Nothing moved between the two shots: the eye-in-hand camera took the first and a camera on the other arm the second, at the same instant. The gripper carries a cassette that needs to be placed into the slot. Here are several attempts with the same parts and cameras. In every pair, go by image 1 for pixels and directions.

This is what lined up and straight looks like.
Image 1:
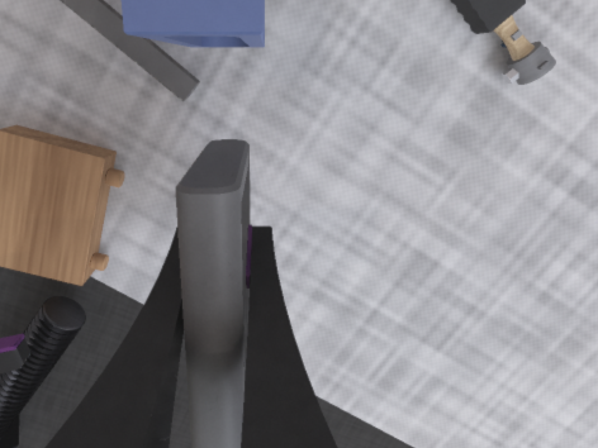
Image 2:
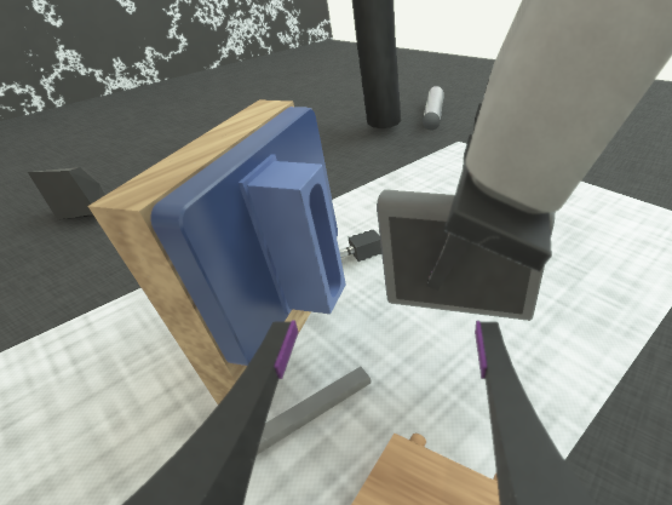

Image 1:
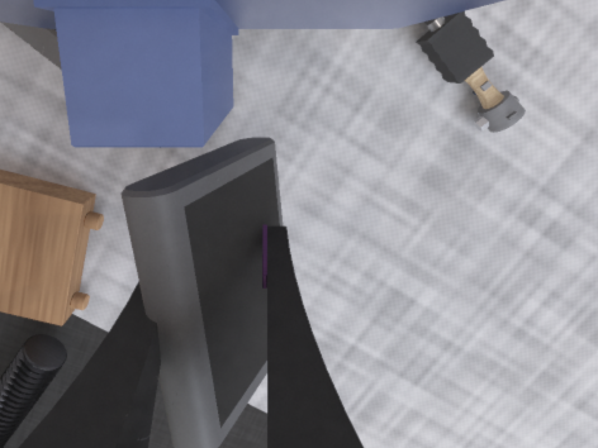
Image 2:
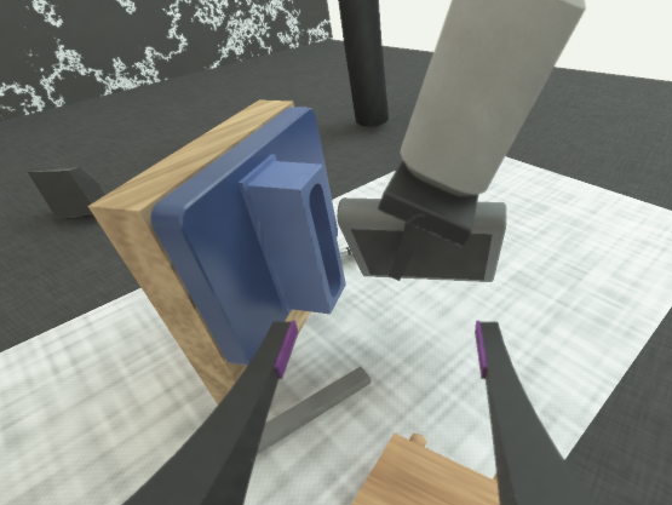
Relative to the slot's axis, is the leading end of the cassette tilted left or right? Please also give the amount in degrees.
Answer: 5.8 deg left
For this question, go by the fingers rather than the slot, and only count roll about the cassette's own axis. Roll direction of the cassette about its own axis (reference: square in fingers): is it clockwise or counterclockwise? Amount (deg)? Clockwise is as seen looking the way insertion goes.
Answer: 25.5 deg counterclockwise
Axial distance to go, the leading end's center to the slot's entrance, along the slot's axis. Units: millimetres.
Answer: 9.6 mm

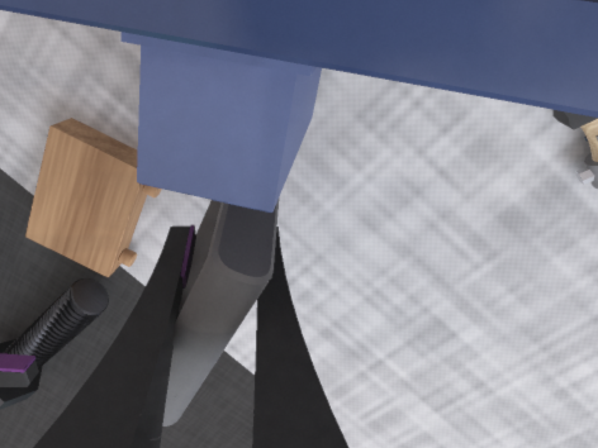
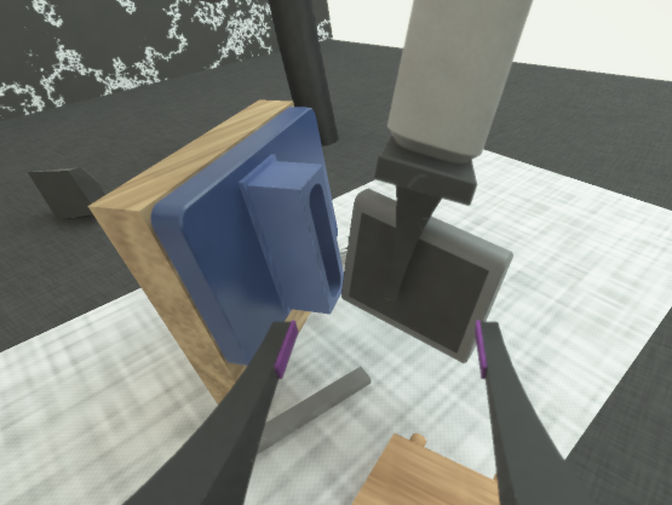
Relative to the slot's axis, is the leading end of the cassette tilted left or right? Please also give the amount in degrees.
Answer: 15.1 deg right
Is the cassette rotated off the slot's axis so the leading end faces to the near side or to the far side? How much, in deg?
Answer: 13.2 deg to the near side
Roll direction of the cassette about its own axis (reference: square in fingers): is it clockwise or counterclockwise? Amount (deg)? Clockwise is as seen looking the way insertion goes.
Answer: 4.5 deg counterclockwise
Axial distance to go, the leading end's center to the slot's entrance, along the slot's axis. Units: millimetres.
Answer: 11.8 mm
